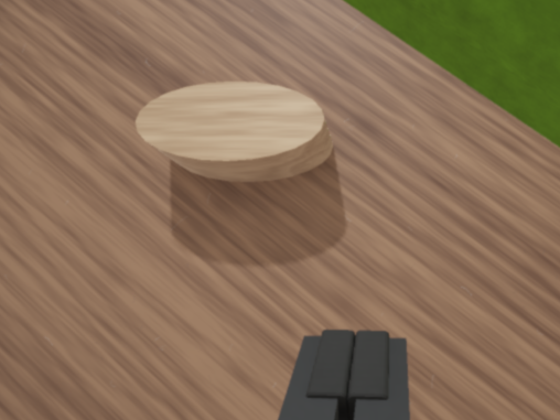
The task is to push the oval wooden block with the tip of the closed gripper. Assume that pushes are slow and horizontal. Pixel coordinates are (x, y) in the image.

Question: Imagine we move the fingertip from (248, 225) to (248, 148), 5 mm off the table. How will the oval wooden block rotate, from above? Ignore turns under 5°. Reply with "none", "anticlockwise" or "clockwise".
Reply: none
